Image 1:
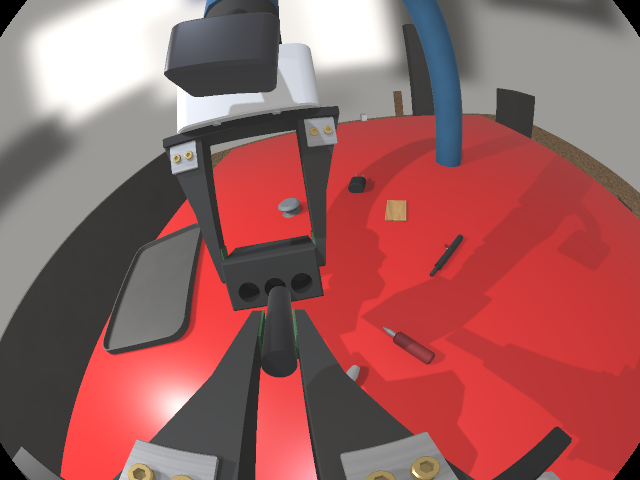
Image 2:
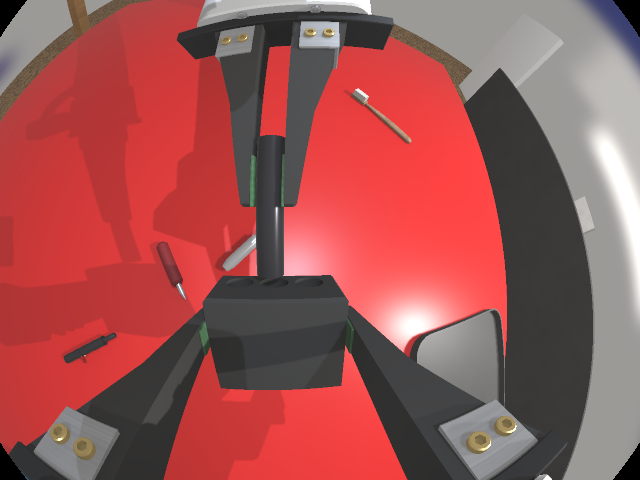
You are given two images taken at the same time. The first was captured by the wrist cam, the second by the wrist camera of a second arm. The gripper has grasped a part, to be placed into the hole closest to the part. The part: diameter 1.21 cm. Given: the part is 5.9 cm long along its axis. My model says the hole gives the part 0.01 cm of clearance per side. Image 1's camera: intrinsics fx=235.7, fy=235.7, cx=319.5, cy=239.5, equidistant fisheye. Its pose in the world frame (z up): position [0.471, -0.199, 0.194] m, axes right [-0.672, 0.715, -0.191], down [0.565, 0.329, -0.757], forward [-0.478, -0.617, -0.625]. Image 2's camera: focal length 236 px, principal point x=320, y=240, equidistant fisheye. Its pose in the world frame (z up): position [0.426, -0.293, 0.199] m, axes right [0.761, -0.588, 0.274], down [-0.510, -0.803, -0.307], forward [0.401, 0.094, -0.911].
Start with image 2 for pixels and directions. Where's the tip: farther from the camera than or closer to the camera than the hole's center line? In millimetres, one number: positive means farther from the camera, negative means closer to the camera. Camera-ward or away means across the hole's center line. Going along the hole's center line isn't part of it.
4.1

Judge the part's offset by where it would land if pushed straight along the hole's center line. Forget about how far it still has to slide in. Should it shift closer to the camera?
Yes

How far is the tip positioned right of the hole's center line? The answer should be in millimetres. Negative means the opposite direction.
-1.5

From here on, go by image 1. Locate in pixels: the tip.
x=279, y=296

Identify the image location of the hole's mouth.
x=275, y=288

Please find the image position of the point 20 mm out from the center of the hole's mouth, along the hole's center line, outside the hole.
x=274, y=303

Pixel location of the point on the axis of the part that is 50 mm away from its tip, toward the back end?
x=279, y=348

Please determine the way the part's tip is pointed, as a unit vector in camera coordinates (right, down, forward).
[-0.15, -0.16, 0.97]

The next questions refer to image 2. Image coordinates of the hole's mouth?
x=274, y=282

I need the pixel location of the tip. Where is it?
x=270, y=274

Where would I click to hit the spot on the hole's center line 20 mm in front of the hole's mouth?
x=273, y=236

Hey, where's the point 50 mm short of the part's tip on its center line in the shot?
x=271, y=159

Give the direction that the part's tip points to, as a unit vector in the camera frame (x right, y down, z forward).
[-0.02, 0.99, 0.16]

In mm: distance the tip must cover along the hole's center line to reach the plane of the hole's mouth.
2.5 mm

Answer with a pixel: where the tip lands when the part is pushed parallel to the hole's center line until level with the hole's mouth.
x=270, y=279

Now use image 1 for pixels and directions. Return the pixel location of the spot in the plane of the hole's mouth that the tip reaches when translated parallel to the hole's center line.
x=279, y=294

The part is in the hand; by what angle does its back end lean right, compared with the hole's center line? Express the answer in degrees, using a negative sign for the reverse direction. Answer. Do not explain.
0
